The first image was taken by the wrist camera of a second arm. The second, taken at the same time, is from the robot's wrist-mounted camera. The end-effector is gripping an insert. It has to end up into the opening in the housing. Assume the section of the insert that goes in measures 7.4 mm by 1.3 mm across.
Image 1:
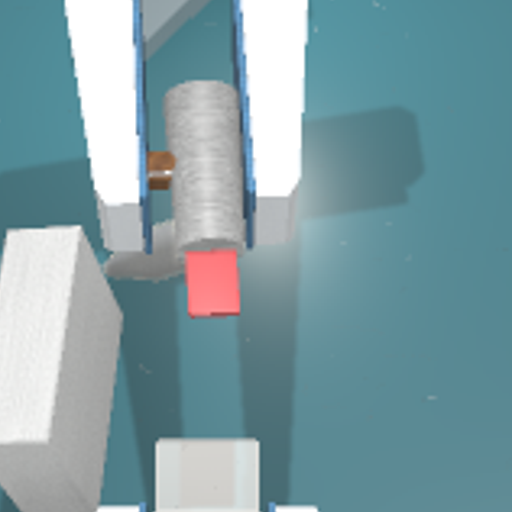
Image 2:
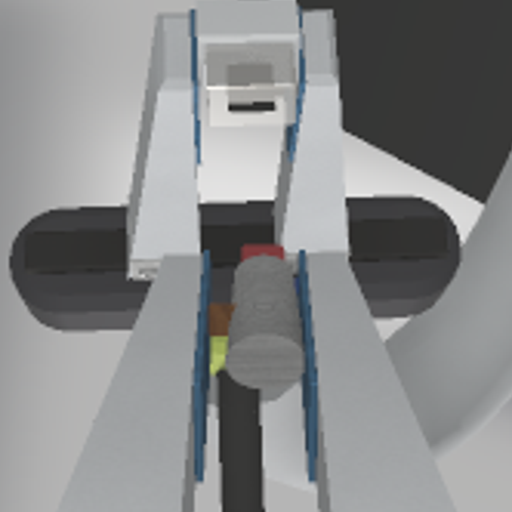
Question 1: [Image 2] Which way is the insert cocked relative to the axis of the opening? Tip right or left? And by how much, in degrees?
1° right
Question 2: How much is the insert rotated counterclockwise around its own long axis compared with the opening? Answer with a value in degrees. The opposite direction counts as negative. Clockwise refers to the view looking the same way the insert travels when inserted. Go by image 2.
0
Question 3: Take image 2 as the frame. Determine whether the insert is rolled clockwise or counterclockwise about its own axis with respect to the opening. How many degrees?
0°
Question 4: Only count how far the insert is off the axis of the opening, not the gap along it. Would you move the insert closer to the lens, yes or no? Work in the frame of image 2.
Yes
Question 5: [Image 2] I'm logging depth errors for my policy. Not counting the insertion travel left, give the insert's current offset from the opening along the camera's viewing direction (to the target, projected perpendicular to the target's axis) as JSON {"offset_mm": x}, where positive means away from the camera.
{"offset_mm": 17.3}
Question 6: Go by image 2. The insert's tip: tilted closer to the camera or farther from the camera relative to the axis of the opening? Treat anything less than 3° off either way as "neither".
farther
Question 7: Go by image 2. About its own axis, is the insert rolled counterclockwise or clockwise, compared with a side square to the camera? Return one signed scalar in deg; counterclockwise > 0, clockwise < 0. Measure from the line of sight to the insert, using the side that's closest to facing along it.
-1
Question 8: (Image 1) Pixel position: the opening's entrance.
[207, 440]
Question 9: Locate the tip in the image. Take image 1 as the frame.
[214, 314]
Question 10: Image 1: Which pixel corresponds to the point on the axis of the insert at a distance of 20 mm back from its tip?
[207, 198]
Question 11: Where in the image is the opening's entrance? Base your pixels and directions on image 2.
[252, 107]
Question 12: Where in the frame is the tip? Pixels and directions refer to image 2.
[263, 248]
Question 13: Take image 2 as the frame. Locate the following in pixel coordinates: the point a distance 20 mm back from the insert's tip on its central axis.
[264, 303]
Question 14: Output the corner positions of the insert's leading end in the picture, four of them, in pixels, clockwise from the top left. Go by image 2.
[242, 245], [284, 245], [284, 251], [242, 251]
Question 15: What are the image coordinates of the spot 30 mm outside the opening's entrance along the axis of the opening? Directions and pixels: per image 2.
[262, 234]
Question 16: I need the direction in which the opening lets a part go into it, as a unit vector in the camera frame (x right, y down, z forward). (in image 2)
[-0.06, -0.72, 0.69]
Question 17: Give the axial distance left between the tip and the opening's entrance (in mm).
18.0
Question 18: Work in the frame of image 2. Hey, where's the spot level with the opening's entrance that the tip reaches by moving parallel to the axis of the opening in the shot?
[257, 175]
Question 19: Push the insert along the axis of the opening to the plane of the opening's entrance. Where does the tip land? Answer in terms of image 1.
[214, 439]
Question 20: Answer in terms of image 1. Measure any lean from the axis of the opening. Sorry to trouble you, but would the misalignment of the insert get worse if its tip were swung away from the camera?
No
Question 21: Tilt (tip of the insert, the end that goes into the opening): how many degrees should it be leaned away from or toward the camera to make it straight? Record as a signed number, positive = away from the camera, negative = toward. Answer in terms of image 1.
23°
